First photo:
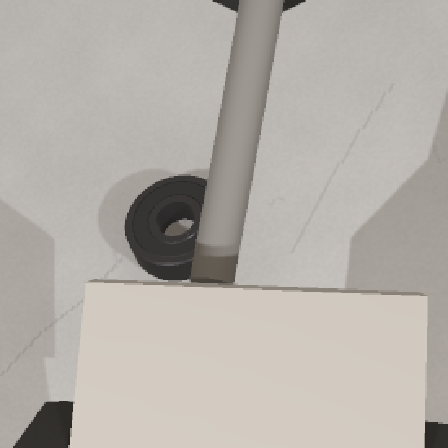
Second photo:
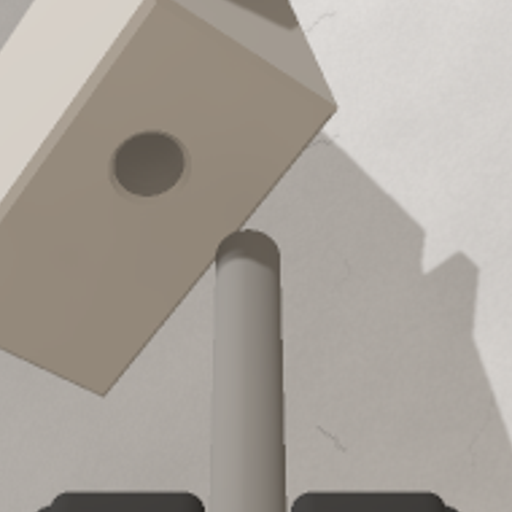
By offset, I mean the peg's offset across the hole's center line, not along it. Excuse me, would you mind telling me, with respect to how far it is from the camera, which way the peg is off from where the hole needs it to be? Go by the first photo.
Too far from the camera
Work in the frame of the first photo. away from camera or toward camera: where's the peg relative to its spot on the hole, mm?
away from camera, 9 mm
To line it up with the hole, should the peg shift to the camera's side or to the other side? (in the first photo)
the camera's side
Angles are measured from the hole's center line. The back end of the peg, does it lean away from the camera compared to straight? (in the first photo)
No
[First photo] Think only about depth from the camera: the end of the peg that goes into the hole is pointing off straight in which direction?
Away from the camera
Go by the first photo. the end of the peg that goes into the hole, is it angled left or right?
left
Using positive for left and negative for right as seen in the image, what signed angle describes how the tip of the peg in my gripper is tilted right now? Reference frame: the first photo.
6°
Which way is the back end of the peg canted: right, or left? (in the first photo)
It's canted right.
